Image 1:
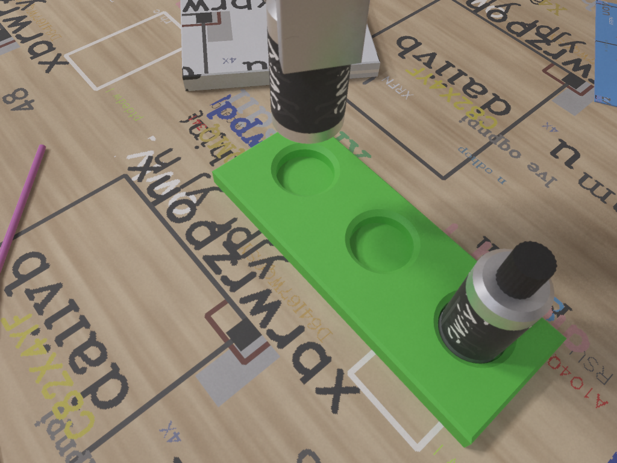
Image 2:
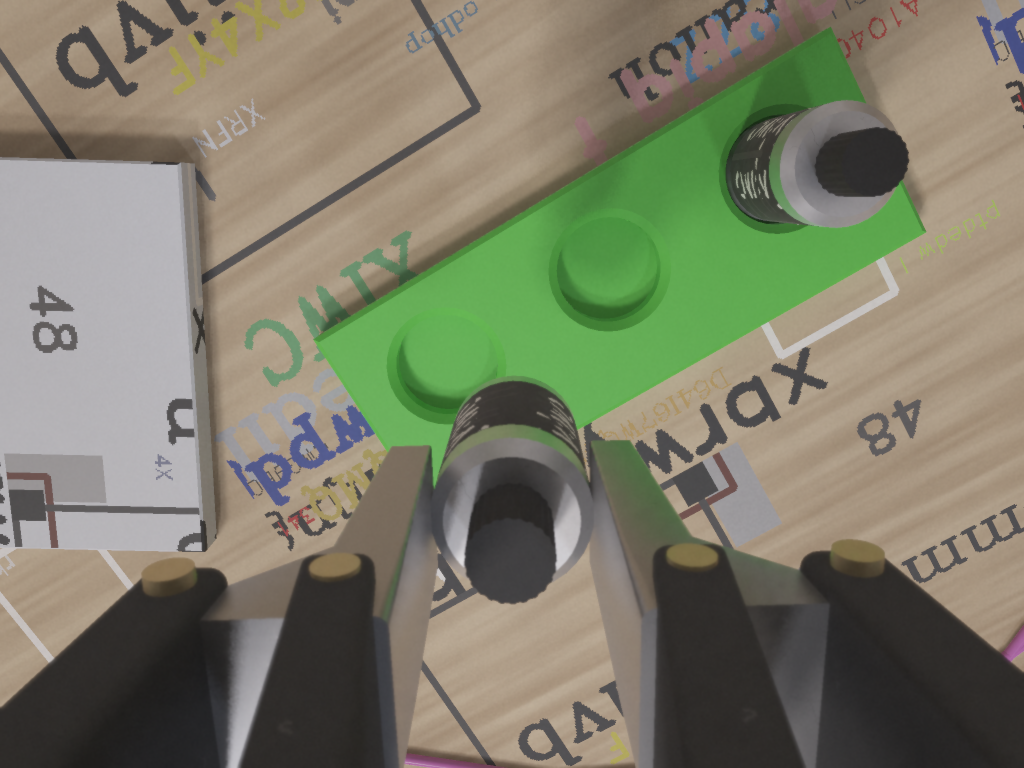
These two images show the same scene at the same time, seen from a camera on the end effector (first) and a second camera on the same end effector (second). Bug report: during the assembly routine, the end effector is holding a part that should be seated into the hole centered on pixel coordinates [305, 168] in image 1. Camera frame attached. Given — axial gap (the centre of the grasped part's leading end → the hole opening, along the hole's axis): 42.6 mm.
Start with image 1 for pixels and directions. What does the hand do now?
Shift the part 15.8 mm to the far side. Then guide it straight in.
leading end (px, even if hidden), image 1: [307, 121]
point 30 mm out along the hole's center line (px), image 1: [308, 114]
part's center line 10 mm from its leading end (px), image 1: [308, 96]
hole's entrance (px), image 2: [446, 366]
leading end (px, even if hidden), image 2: [514, 432]
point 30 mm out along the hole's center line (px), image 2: [436, 398]
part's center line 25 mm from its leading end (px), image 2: [513, 479]
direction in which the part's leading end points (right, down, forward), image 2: [0.01, -0.23, 0.97]
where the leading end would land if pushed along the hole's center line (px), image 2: [512, 380]
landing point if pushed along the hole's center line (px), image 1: [303, 200]
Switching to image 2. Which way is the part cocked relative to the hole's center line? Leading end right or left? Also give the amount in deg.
right, 1°
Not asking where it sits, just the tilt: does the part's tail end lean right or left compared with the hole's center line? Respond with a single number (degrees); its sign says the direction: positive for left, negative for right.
1
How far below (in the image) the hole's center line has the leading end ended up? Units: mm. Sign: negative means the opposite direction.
3.4
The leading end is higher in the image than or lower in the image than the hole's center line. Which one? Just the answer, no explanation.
lower
